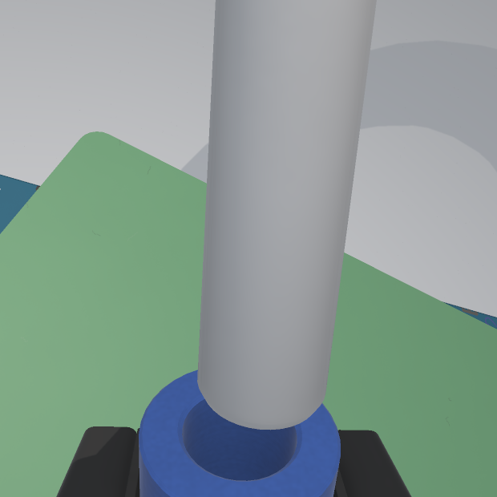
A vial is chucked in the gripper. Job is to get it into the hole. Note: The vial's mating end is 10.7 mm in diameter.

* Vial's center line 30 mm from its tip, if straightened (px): (295, 17)
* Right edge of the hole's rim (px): (297, 435)
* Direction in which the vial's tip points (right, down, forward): [-0.05, 0.95, 0.31]
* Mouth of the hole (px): (239, 428)
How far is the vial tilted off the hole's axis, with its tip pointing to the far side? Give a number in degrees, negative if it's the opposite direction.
-6
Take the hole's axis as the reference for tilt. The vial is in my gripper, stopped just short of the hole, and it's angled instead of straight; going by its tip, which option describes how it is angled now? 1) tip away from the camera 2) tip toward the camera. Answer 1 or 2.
2
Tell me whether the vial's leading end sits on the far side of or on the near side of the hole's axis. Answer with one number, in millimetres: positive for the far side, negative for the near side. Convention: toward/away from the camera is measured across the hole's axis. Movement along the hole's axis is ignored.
-15.2
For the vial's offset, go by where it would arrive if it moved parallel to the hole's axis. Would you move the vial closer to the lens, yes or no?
No
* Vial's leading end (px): (260, 390)
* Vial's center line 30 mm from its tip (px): (293, 15)
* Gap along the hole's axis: 19.8 mm
